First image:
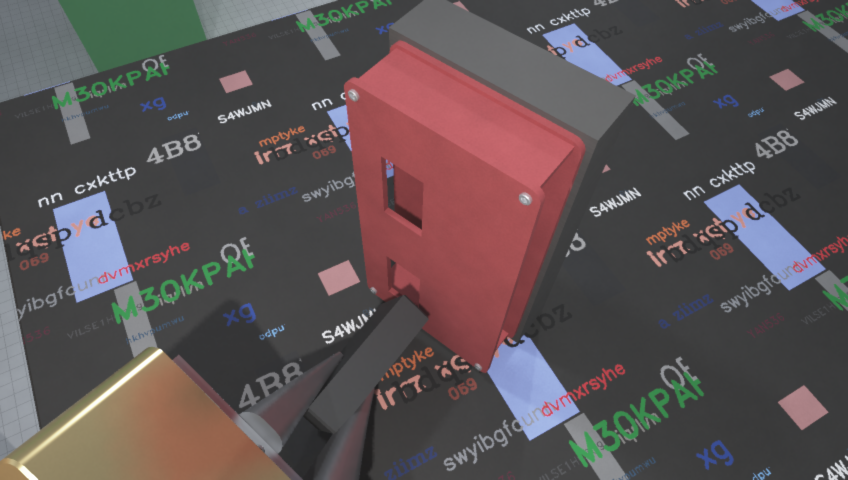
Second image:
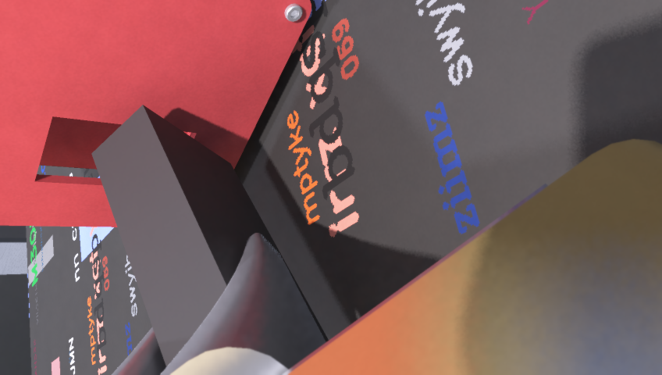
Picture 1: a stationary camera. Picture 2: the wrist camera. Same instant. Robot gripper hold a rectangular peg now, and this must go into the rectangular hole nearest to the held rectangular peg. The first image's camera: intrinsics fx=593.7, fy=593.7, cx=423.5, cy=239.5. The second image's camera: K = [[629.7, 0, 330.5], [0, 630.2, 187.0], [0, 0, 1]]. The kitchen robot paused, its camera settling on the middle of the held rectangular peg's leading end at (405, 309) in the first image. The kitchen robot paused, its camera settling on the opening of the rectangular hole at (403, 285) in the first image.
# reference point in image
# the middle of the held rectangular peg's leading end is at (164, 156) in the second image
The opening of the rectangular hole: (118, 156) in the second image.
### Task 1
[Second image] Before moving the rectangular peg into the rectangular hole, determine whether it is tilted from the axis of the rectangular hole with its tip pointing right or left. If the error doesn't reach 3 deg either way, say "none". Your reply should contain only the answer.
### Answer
none
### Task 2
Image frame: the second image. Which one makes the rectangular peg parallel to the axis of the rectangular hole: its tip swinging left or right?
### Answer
right
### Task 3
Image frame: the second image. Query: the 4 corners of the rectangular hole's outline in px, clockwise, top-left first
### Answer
(52, 116), (196, 133), (172, 189), (34, 181)
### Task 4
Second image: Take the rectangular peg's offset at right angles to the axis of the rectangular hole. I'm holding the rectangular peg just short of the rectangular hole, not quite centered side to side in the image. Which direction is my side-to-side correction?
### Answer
Leftward.
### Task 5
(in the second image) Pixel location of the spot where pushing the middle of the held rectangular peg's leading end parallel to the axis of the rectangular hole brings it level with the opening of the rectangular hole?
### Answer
(158, 140)
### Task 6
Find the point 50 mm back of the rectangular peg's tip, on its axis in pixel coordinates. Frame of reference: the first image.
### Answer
(346, 380)
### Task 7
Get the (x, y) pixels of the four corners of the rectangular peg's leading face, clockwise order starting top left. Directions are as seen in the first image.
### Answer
(385, 303), (405, 295), (427, 316), (405, 322)
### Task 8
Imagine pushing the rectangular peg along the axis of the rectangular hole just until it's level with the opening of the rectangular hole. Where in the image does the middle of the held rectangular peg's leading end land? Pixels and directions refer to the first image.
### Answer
(413, 300)
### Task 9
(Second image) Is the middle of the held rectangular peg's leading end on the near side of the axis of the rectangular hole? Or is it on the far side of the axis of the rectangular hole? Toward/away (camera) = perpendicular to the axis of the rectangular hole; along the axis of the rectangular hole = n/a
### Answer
near side
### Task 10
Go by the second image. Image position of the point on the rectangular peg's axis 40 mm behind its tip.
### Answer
(213, 260)
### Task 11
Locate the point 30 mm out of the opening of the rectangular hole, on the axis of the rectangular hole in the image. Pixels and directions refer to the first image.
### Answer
(367, 324)
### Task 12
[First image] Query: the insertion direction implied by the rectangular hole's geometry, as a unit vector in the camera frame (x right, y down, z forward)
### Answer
[0.62, -0.66, 0.44]
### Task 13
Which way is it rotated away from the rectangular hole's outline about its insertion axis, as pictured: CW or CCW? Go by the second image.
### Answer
CW
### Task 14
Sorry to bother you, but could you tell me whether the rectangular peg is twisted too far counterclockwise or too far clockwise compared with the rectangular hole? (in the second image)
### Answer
Clockwise
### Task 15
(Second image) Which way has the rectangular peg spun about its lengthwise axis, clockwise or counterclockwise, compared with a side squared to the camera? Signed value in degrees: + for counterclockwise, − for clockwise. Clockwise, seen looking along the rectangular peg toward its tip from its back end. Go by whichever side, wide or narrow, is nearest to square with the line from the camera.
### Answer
27
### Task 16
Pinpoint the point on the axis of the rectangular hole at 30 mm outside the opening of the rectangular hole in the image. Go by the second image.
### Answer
(143, 233)
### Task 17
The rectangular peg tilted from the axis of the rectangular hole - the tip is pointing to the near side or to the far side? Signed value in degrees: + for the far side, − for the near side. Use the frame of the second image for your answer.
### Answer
1
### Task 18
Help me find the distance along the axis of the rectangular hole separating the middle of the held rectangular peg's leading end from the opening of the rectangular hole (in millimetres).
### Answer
7 mm
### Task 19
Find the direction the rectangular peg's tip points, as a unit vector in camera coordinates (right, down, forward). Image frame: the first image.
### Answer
[0.59, -0.68, 0.42]
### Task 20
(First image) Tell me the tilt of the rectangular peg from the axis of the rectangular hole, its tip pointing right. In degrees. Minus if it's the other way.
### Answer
-2
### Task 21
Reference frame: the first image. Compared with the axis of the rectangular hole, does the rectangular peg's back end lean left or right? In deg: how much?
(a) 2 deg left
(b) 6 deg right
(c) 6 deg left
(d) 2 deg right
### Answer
d
